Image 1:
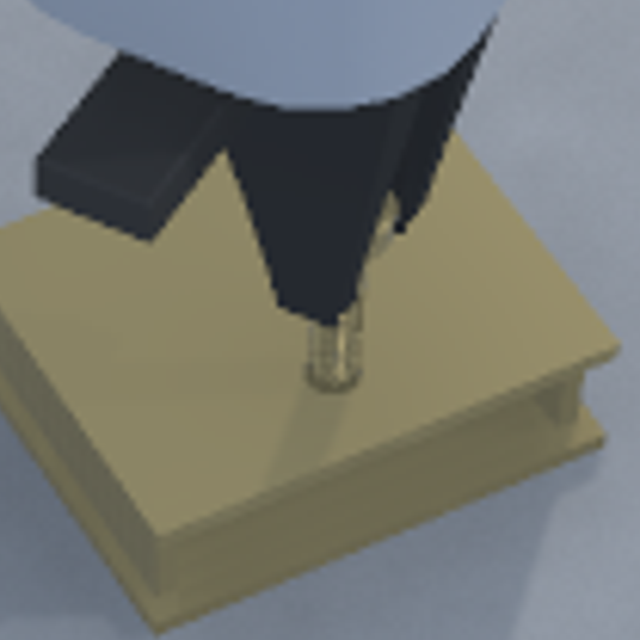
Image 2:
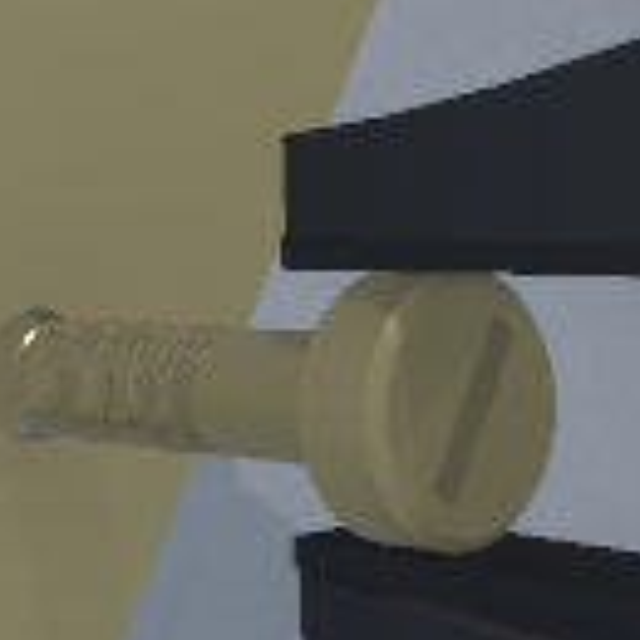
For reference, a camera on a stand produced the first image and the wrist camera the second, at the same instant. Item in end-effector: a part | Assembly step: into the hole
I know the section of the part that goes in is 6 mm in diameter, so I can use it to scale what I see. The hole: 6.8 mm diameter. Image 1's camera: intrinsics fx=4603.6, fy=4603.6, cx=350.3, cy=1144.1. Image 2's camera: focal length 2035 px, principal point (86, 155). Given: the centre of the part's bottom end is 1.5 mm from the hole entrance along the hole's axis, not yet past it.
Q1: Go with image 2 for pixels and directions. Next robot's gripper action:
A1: It's lined up and straight, so guide it straight in.

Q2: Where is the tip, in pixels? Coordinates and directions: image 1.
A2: (333, 365)

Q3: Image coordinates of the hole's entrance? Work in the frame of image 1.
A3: (332, 373)

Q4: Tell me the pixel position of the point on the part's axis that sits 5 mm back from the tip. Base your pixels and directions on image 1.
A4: (335, 336)

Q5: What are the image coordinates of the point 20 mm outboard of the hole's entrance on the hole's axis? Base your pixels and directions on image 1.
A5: (341, 257)

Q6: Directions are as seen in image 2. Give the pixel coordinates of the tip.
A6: (53, 377)

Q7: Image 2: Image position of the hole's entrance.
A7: (35, 375)

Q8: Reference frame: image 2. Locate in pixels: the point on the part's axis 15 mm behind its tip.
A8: (257, 393)

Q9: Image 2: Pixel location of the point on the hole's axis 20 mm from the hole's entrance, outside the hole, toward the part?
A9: (312, 399)

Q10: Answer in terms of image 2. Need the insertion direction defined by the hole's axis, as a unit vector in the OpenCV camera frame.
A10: [-0.62, 0.03, 0.78]

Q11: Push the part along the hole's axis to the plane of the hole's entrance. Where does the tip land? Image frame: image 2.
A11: (36, 376)

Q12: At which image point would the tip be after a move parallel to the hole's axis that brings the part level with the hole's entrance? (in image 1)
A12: (333, 373)
